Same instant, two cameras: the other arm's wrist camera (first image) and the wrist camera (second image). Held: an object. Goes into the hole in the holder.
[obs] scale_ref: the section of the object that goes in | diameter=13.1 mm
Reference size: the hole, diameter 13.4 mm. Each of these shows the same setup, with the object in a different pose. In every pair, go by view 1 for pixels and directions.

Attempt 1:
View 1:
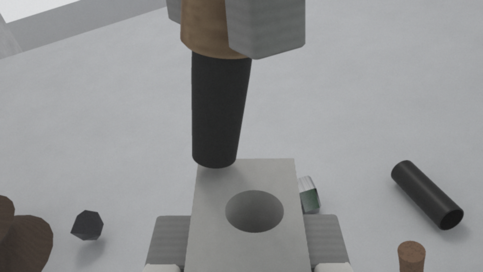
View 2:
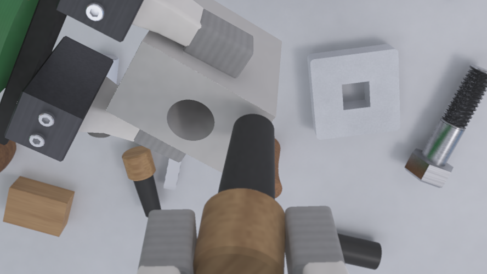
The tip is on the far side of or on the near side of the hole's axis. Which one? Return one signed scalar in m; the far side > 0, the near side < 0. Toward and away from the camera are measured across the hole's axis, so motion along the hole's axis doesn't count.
0.0152
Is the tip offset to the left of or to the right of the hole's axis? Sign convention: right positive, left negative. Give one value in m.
-0.0091
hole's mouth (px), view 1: [254, 210]

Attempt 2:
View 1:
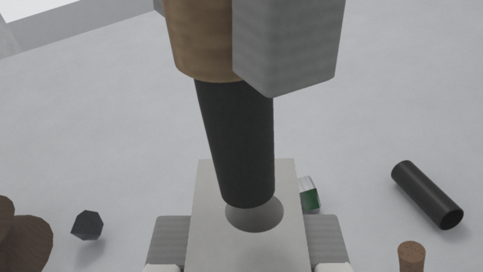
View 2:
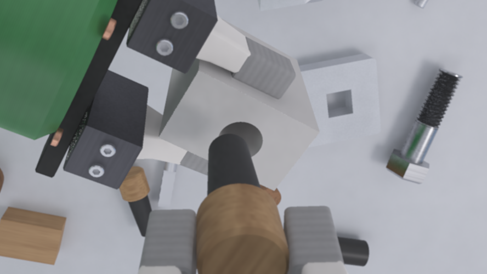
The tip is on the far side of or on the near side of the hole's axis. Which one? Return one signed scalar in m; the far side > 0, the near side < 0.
-0.0050
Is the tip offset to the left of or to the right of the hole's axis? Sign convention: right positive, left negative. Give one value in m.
-0.0014
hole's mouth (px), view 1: [254, 210]

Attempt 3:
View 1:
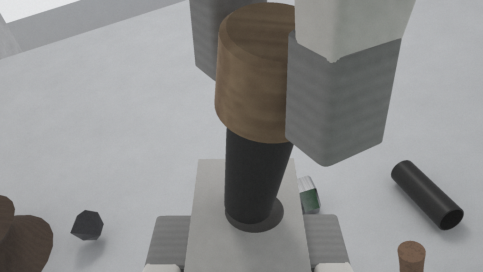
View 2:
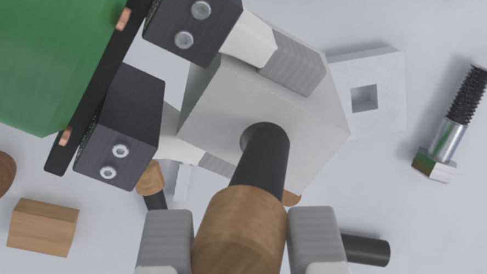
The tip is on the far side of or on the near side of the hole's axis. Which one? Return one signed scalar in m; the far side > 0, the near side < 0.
0.0009
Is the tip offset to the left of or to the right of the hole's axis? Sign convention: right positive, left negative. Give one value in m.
-0.0013
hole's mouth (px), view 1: [254, 210]
